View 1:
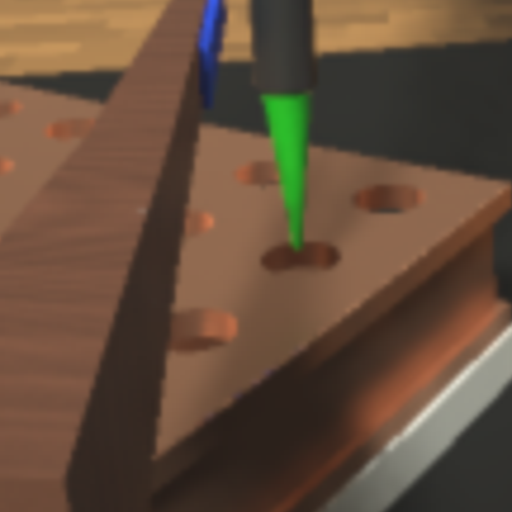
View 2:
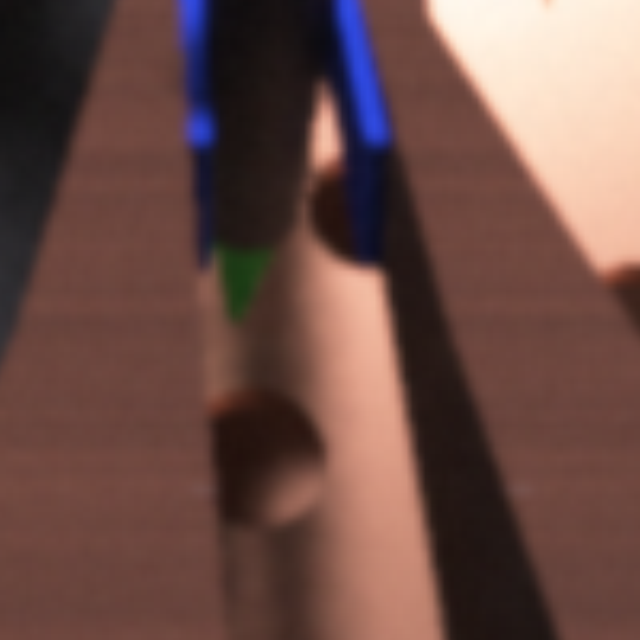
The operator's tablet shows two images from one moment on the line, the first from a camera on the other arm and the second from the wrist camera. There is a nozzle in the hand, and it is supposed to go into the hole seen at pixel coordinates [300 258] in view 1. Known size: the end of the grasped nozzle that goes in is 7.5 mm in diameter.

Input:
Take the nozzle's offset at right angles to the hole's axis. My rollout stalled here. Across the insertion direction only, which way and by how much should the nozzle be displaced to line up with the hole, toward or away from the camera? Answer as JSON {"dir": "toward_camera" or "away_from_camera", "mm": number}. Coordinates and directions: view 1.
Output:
{"dir": "away_from_camera", "mm": 11.5}

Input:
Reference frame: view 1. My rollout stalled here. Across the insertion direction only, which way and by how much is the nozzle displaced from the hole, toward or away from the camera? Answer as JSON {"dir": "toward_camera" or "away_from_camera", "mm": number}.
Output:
{"dir": "toward_camera", "mm": 11.5}
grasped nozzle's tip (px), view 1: (297, 247)
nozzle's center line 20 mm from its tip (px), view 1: (289, 130)
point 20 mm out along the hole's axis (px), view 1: (293, 149)
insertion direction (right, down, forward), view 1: [0.06, 0.97, 0.25]
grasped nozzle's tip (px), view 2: (235, 315)
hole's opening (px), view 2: (254, 457)
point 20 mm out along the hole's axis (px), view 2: (265, 389)
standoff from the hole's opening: 7.7 mm
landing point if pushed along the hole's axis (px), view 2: (231, 343)
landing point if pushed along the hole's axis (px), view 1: (301, 289)

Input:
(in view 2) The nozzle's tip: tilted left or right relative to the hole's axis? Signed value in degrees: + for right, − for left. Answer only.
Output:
0
